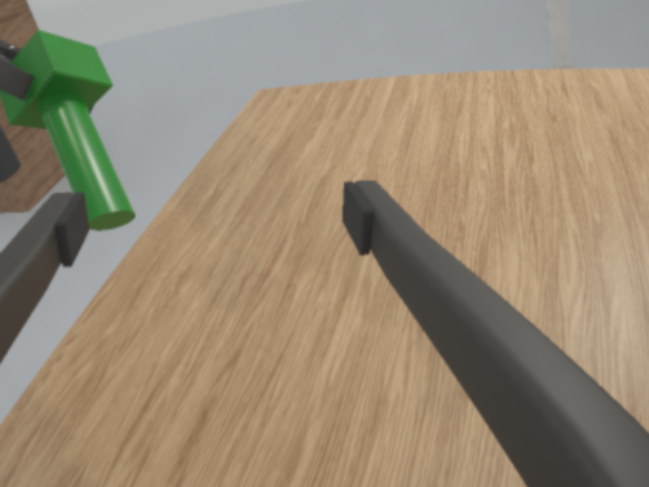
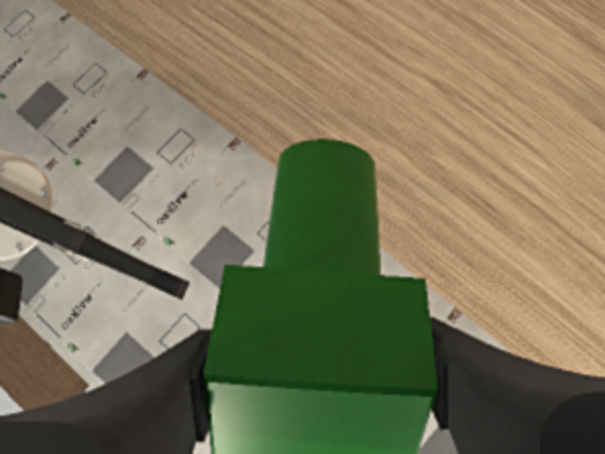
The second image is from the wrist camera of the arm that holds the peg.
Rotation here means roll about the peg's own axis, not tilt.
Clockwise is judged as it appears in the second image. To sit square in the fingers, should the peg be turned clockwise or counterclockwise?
counterclockwise
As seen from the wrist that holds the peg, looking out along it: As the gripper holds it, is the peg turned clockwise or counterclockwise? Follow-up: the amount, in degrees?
clockwise, 6 degrees
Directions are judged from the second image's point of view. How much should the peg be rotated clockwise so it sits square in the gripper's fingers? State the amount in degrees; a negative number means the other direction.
-6
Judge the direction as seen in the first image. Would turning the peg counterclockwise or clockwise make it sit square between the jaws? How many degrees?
clockwise, 6 degrees
